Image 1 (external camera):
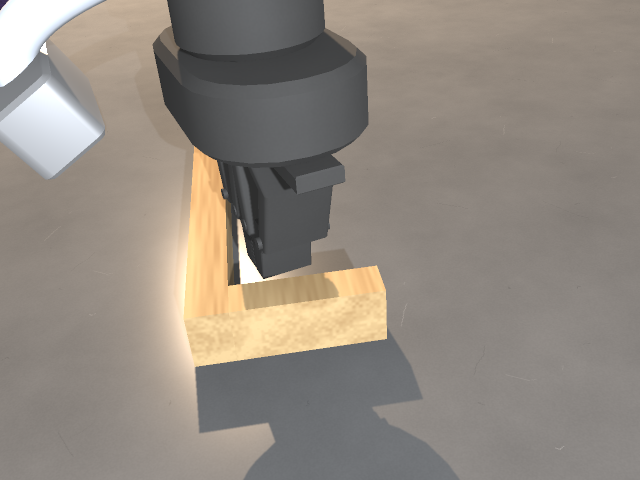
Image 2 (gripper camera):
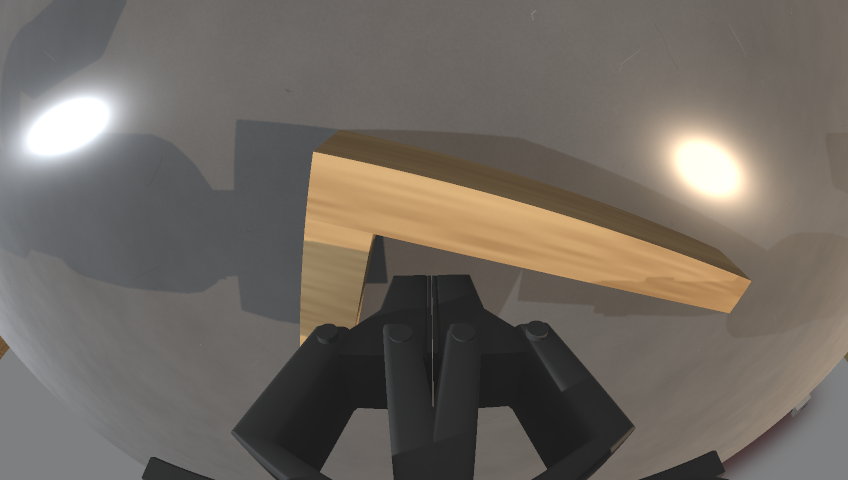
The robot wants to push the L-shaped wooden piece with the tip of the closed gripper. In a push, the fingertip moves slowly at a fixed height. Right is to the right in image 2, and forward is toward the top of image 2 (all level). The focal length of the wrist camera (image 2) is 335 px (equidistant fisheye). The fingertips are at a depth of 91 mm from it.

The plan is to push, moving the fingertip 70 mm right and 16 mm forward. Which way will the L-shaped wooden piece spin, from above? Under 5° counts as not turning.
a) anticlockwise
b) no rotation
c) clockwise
a

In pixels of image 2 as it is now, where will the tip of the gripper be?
(663, 255)

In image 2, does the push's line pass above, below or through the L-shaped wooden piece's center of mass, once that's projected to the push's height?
Below it
